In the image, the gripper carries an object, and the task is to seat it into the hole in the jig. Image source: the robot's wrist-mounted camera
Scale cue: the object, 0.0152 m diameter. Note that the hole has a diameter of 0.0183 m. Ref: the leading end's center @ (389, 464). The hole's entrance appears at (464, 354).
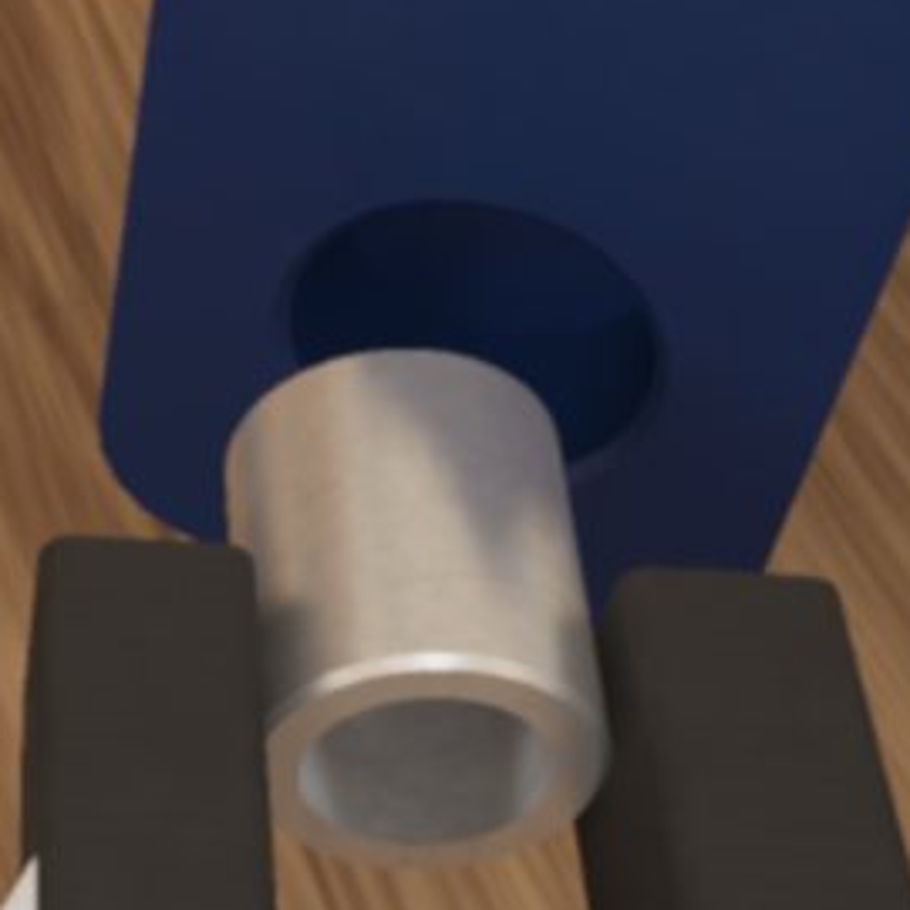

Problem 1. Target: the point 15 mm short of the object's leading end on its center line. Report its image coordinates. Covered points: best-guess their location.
(419, 717)

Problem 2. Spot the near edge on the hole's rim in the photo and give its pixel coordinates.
(506, 219)

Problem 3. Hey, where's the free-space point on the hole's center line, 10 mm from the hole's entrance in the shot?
(424, 488)

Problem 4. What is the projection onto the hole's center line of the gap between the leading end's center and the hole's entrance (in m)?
0.0123 m

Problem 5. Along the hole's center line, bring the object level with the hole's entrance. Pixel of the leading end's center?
(441, 299)

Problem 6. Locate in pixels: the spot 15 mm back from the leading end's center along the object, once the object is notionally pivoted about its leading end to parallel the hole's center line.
(317, 697)

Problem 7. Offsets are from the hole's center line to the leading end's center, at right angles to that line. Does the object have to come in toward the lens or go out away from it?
out

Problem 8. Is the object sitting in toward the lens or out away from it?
in

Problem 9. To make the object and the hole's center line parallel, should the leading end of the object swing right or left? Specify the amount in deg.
Right, 17°

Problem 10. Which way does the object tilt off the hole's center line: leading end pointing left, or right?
Left
